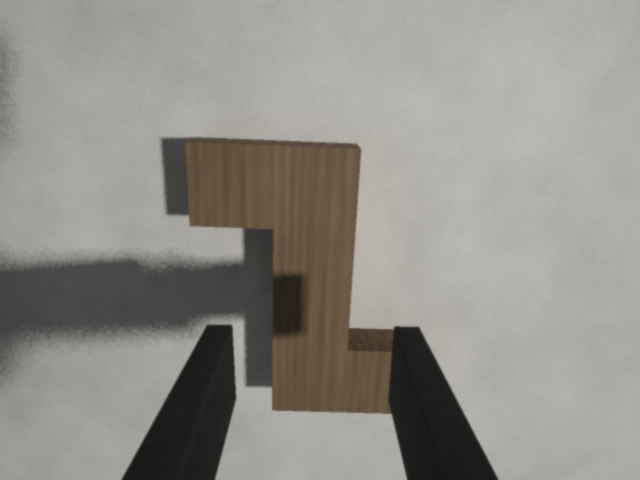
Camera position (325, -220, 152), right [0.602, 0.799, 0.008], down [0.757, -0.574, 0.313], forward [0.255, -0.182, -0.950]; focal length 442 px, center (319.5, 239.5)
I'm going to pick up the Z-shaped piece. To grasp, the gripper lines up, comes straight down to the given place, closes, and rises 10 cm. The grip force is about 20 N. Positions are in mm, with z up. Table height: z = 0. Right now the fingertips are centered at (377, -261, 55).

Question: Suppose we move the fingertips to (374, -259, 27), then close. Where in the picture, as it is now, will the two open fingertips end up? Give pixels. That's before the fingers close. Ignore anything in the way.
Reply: (248, 303) and (375, 305)

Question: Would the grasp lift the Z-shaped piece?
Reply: No
